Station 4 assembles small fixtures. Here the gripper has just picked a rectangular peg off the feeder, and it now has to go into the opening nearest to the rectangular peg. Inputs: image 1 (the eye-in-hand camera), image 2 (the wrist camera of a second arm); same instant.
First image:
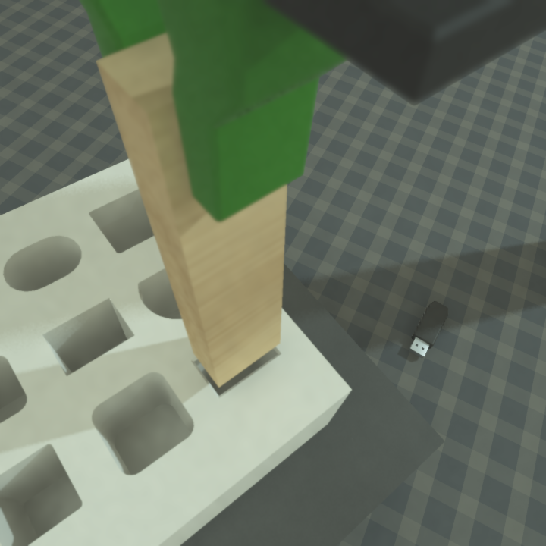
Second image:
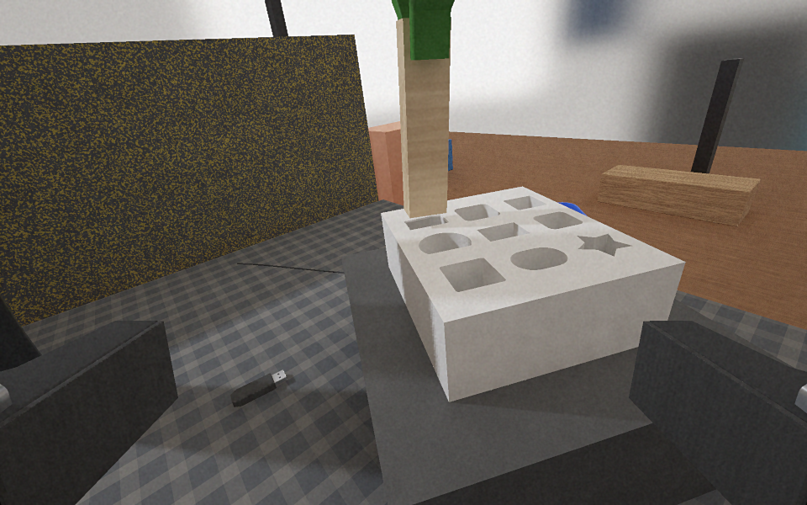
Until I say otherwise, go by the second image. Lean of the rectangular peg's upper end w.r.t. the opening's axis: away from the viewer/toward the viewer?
toward
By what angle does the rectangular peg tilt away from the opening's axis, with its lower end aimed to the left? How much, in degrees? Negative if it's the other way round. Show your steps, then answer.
Lower end at [425, 211]
50 mm back along its center line: [424, 147]
If it were straight, that would be at [419, 146]
The difference has a component of 4.5 px to the right
At about 1.39 px/mm, that's 4.5 / 1.39 = 3.2 mm
Its upper end leans asin(3.2 / 50) = 4° that way, so its lower end points to the left
=> +4
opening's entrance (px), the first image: [236, 356]
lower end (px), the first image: [237, 348]
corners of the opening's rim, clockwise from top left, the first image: [193, 360], [252, 321], [278, 353], [218, 395]
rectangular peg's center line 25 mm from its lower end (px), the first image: [233, 319]
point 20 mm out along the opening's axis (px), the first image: [237, 337]
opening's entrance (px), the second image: [426, 221]
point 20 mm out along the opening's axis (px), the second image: [424, 198]
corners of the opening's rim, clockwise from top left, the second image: [405, 221], [440, 214], [447, 222], [410, 229]
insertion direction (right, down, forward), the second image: [0.11, 0.88, 0.45]
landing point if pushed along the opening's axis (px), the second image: [426, 221]
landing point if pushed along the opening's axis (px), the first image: [236, 356]
